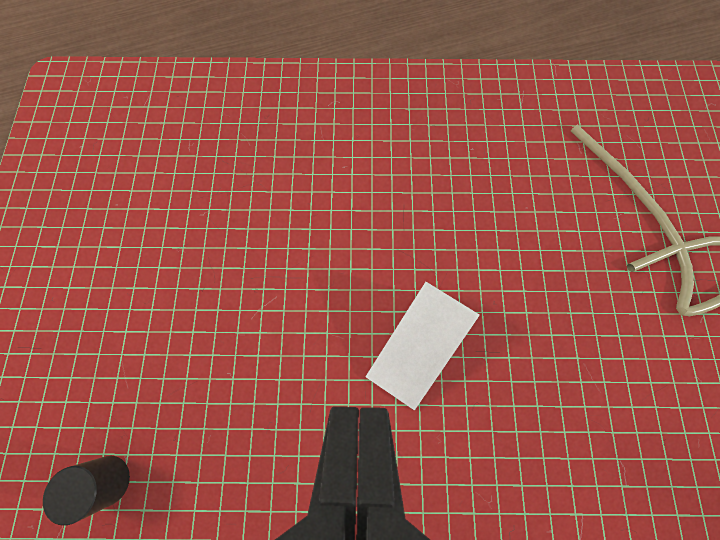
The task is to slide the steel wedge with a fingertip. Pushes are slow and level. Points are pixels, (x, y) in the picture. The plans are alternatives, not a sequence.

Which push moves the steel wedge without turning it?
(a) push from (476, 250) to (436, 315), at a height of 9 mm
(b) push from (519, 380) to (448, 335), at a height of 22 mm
(a)
